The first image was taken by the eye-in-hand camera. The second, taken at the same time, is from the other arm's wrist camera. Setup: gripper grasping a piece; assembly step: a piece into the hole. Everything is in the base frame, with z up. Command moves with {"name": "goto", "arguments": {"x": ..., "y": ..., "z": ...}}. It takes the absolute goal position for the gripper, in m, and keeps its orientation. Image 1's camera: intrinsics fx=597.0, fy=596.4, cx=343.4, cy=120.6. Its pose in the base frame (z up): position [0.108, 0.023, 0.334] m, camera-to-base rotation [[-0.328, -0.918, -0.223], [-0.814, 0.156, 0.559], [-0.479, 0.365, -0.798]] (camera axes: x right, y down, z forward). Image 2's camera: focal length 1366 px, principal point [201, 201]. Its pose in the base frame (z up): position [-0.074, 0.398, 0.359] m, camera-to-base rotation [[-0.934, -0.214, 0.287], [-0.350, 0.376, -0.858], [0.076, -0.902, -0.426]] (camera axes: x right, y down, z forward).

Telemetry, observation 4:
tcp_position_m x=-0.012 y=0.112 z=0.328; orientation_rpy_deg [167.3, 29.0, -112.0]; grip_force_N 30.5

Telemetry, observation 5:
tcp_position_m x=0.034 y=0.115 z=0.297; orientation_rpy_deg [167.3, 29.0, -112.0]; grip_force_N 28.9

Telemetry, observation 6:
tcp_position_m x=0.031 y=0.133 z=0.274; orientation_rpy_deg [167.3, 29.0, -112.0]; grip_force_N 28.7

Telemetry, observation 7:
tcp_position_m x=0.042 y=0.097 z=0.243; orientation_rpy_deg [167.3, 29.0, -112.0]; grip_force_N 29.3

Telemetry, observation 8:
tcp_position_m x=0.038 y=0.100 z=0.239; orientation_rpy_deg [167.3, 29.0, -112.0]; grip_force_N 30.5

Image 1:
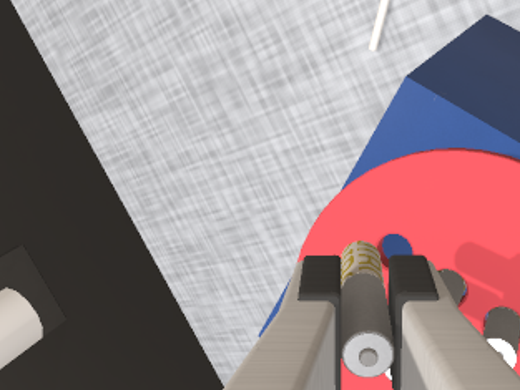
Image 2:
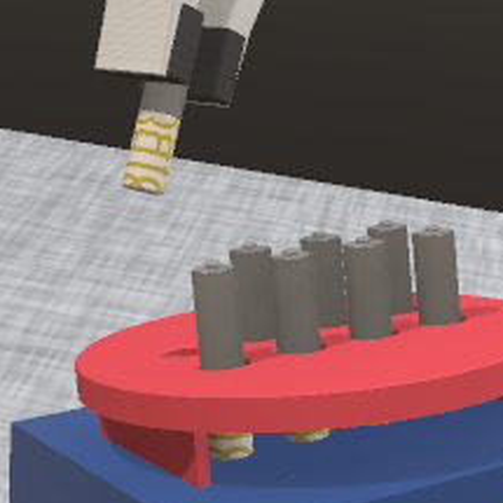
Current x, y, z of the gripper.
x=0.038 y=0.100 z=0.239
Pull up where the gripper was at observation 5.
x=0.034 y=0.115 z=0.297
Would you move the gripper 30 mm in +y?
{"name": "goto", "arguments": {"x": 0.038, "y": 0.130, "z": 0.239}}
